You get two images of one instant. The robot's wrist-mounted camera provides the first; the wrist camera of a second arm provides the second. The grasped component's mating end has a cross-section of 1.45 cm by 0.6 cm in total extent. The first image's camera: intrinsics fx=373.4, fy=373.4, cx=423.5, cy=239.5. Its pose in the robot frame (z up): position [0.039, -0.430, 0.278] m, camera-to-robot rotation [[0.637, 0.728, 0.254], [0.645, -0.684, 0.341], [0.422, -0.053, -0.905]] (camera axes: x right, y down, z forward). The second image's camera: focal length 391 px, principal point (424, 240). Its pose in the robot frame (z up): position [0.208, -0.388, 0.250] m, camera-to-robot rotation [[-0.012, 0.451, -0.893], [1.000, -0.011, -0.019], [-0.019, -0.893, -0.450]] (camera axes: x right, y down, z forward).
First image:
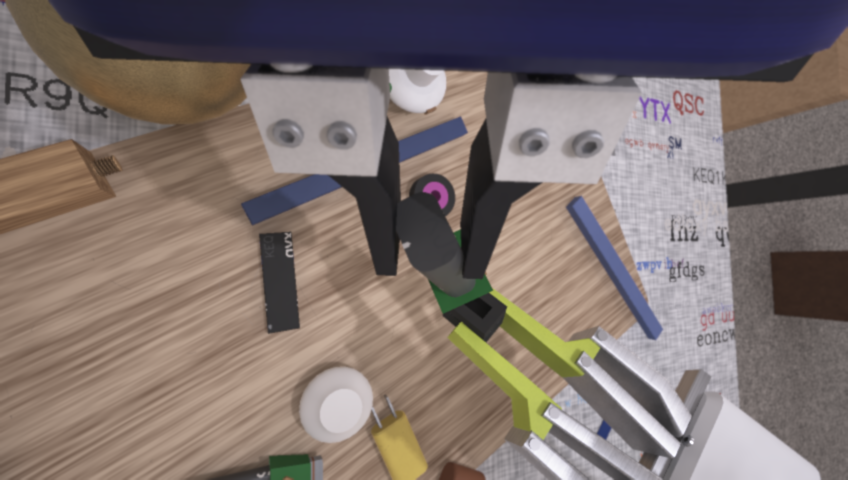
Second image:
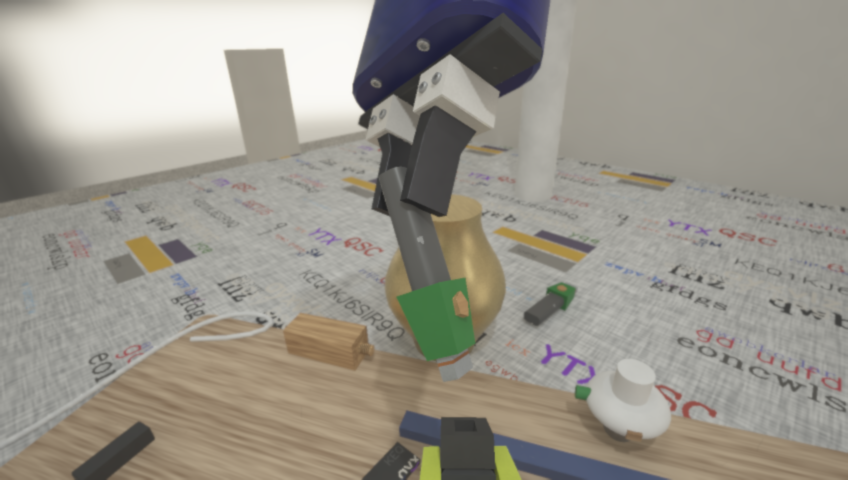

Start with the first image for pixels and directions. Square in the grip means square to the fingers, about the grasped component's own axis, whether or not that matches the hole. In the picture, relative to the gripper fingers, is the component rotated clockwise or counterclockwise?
It's rotated counterclockwise.
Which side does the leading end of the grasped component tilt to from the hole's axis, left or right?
right
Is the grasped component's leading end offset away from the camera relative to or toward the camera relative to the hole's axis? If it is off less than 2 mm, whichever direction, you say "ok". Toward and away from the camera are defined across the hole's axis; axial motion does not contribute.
ok
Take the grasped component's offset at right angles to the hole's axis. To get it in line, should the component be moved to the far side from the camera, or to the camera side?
To the camera side, 1.4 mm.
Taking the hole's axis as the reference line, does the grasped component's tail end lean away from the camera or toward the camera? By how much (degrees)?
15° toward
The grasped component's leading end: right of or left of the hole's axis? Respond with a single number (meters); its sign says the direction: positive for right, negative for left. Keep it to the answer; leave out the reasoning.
-0.0047
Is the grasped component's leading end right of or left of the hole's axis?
left
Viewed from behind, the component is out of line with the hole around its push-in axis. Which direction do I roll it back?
Counterclockwise
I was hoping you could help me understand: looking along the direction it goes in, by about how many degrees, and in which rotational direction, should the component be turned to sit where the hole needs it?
27° counterclockwise
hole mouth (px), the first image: (473, 302)
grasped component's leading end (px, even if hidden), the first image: (464, 284)
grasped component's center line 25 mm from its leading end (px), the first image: (456, 274)
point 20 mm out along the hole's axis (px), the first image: (475, 284)
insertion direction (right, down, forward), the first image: [0.08, 0.50, 0.86]
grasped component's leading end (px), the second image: (458, 374)
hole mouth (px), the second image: (465, 425)
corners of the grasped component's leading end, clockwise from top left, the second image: (443, 382), (459, 370), (472, 368), (458, 379)
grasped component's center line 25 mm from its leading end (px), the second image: (438, 307)
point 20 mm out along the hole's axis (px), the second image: (463, 364)
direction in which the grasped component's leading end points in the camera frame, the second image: [0.29, 0.94, -0.16]
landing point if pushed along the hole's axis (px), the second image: (460, 422)
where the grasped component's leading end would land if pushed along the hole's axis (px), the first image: (463, 298)
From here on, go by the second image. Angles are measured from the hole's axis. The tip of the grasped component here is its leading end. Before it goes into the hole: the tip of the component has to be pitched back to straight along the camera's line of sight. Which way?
Toward the lens
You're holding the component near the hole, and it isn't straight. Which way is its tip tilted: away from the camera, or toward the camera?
away
